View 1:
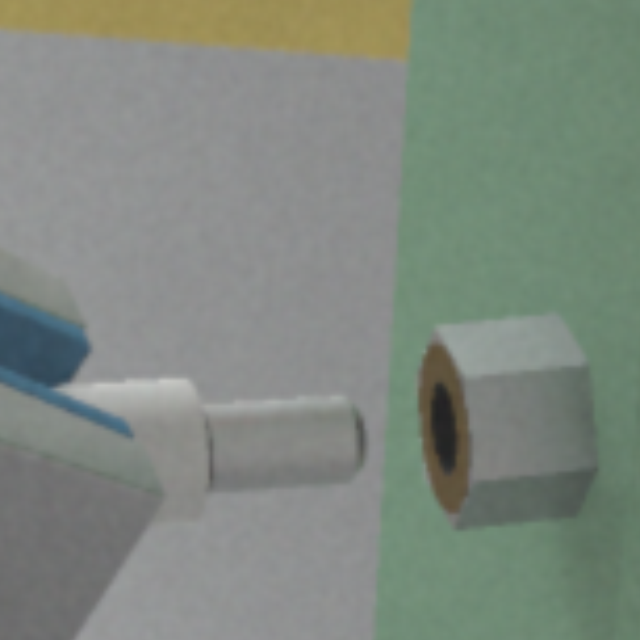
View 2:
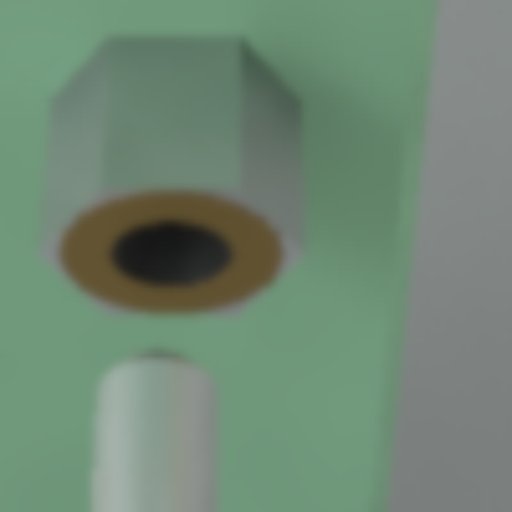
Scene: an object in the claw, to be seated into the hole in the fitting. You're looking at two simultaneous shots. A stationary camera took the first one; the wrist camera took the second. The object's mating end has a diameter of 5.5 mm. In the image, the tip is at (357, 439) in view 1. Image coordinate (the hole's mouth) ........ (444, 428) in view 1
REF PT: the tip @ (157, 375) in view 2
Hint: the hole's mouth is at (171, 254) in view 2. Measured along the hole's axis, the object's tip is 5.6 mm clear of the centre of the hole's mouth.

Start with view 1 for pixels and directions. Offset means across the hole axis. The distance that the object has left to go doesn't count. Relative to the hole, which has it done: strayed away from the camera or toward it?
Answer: away
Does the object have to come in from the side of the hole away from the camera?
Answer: Yes
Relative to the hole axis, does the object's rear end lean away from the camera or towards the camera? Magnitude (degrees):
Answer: 2° towards
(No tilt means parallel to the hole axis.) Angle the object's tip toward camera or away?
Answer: toward
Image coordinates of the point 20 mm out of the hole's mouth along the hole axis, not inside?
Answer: (136, 461)
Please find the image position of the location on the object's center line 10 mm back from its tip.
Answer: (204, 449)
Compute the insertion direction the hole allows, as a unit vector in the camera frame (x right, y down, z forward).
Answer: [0.96, -0.12, 0.25]
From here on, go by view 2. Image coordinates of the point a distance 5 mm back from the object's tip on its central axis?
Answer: (155, 486)
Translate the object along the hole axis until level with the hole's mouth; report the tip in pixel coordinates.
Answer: (161, 258)
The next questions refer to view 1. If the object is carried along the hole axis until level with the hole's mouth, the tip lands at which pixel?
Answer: (441, 430)
